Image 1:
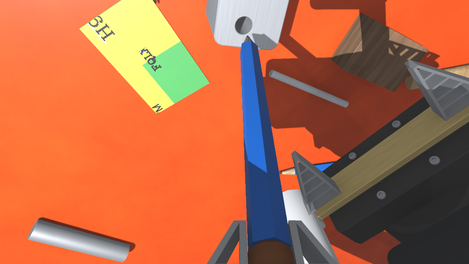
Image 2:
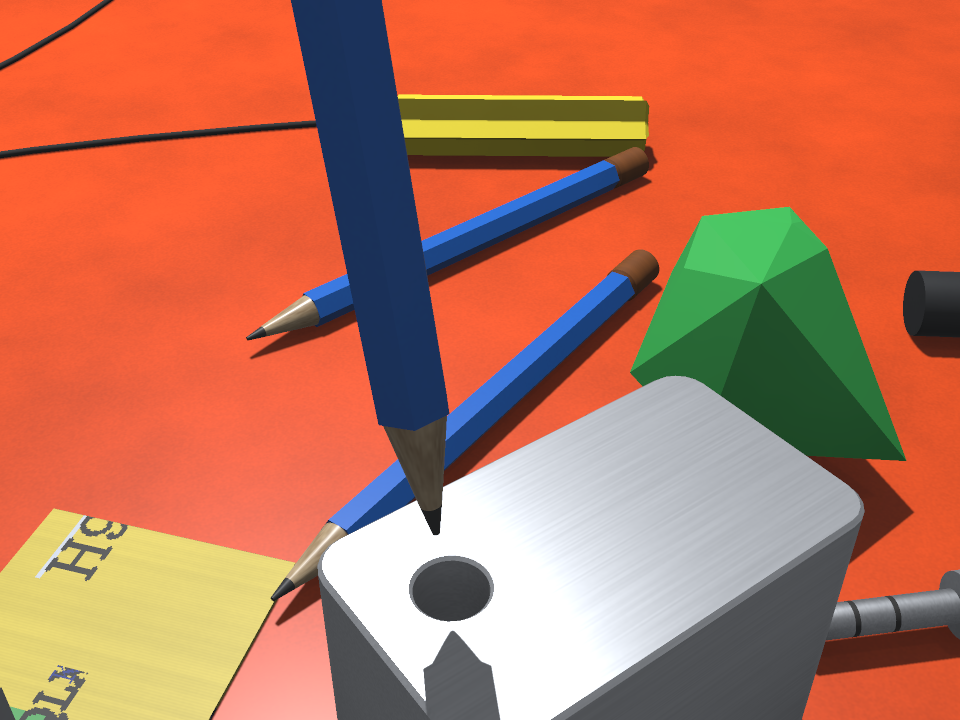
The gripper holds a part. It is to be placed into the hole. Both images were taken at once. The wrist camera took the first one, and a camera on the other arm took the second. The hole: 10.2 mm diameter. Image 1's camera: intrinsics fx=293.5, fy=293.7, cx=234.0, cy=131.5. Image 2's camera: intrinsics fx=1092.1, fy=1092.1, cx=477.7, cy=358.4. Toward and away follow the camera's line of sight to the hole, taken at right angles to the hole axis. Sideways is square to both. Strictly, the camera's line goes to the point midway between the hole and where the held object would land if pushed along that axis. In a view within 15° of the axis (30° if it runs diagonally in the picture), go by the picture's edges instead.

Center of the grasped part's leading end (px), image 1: (247, 36)
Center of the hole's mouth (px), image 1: (244, 25)
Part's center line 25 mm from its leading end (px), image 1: (249, 54)
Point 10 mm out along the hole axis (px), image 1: (247, 31)
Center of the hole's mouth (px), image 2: (451, 587)
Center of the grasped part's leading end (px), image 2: (436, 533)
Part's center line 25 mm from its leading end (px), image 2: (403, 359)
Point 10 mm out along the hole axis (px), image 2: (450, 534)
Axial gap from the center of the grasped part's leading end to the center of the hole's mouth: 12 mm
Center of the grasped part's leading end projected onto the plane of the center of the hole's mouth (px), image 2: (438, 595)
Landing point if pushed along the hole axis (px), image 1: (243, 29)
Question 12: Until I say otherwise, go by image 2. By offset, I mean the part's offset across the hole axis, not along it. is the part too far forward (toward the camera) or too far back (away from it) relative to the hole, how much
too far forward, 1 mm
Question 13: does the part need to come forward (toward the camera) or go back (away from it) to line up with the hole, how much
back, 1 mm
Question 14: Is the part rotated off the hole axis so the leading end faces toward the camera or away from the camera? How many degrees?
7 deg toward
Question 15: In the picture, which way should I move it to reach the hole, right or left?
right
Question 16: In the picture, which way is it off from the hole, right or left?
left
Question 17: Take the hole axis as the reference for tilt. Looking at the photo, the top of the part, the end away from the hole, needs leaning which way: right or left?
right
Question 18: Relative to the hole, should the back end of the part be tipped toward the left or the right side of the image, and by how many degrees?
Toward the right side, 7 degrees
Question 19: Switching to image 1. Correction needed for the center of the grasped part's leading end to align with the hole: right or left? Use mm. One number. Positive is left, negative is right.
-1
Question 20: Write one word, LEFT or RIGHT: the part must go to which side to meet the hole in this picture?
RIGHT
